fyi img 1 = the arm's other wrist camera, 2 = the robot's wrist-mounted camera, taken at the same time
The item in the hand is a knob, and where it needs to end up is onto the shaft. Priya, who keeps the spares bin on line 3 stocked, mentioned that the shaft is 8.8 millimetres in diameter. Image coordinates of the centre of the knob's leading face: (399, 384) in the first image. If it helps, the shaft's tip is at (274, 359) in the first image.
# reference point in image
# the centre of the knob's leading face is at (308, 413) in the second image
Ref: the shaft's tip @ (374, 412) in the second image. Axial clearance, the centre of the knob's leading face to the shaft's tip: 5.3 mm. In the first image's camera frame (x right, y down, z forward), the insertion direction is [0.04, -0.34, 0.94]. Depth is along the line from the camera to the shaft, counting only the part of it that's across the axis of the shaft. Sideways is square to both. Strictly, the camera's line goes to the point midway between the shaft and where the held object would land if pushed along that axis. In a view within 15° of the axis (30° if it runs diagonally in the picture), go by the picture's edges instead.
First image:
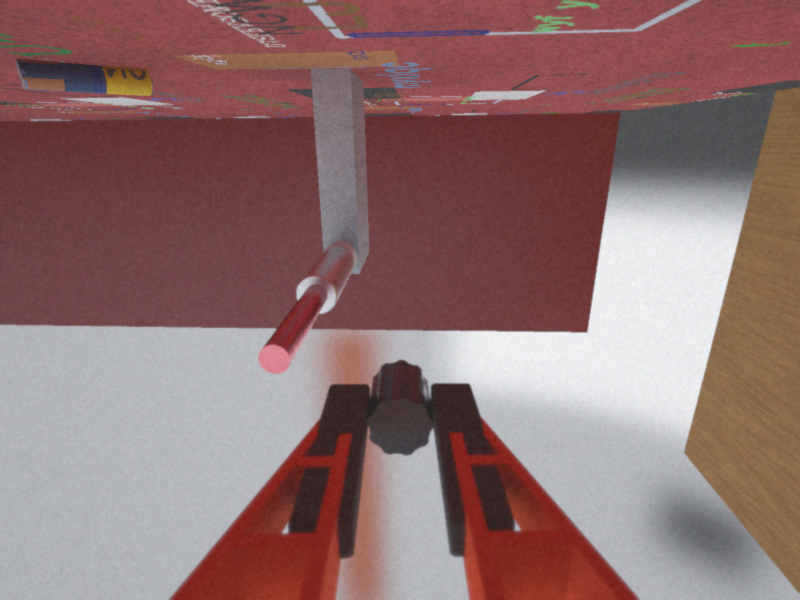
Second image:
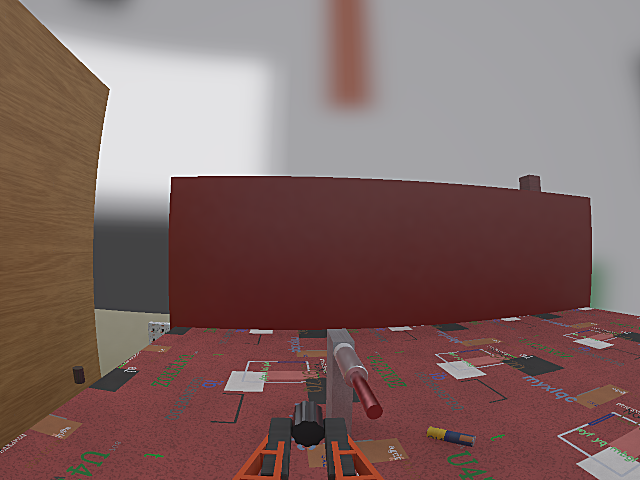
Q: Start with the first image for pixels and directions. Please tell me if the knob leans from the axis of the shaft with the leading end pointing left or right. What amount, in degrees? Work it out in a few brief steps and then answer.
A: Leading end at (399, 384)
10 mm back along its center line: (400, 404)
If it were straight, that would be at (398, 406)
The difference has a component of 1.1 px right
At about 4.11 px/mm, that's 1.1 / 4.11 = 0.3 mm
Its back end leans asin(0.3 / 10) = 2° that way, so its leading end points left
=> 2 degrees left
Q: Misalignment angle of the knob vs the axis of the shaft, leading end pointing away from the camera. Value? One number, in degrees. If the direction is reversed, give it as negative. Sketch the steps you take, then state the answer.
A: If it were straight, the knob would be seen about 31° from end-on
It's seen about 28° from end-on
Its back end leans 31 - 28 = 3° towards the camera, so its leading end points away from the camera
=> 3
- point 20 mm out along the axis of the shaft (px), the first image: (247, 400)
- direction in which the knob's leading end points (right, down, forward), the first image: [0.00, -0.30, 0.95]
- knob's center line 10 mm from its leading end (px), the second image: (308, 423)
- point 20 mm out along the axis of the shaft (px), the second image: (384, 430)
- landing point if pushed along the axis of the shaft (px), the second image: (307, 408)
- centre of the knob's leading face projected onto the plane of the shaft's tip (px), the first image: (400, 374)
